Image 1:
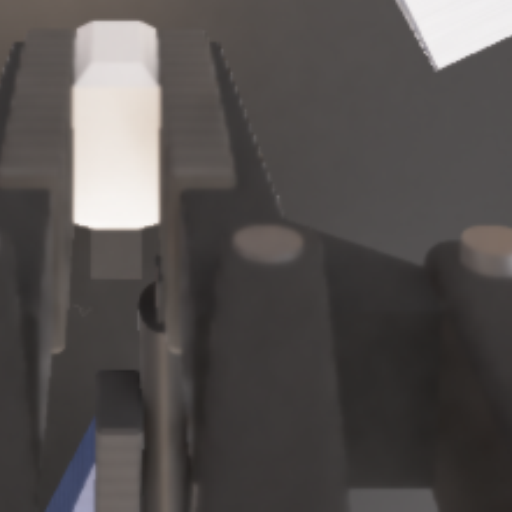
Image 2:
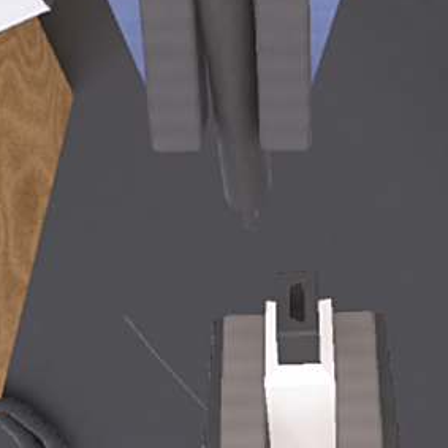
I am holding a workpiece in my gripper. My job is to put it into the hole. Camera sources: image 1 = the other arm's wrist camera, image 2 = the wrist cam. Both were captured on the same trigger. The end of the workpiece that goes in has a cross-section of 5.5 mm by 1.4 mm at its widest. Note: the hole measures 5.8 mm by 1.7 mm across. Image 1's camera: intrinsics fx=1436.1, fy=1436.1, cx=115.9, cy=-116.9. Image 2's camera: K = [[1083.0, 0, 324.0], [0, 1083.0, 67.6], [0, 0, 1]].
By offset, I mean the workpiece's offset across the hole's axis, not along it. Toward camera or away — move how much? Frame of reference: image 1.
7.2 mm toward the camera.
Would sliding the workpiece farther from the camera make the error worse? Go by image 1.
Yes
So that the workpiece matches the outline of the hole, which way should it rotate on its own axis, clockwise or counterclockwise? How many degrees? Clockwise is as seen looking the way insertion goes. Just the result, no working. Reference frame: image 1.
counterclockwise, 1°
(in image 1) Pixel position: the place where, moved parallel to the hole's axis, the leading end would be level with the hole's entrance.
(162, 214)
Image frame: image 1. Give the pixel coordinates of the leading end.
(162, 268)
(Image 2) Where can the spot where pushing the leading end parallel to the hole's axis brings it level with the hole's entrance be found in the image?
(255, 254)
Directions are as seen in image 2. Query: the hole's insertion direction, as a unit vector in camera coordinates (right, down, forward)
[0.02, 0.76, 0.65]
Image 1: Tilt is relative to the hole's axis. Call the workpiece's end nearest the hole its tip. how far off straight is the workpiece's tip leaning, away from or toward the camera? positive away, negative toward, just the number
-2°
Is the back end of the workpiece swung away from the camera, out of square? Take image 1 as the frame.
Yes
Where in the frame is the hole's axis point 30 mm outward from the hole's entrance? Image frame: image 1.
(116, 481)
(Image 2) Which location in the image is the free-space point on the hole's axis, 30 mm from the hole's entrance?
(287, 112)
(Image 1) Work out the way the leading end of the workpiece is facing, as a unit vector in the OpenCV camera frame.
[-0.02, -0.92, -0.39]
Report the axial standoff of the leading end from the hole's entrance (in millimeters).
7.0 mm
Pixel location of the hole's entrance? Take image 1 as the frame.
(116, 253)
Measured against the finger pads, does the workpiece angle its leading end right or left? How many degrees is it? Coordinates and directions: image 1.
left, 2°
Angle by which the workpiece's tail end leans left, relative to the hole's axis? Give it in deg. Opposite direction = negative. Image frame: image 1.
-1
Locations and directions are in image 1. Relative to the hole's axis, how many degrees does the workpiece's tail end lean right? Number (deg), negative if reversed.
1
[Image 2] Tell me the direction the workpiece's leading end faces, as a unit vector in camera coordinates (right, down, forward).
[0.04, 0.78, 0.63]
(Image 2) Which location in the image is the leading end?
(251, 216)
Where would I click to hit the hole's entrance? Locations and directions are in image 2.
(297, 300)
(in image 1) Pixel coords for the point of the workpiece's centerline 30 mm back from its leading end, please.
(164, 475)
